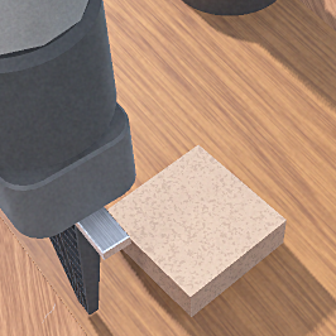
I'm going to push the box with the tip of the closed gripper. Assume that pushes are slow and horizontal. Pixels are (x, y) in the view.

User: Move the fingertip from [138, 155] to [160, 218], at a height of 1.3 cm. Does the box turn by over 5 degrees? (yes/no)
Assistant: yes
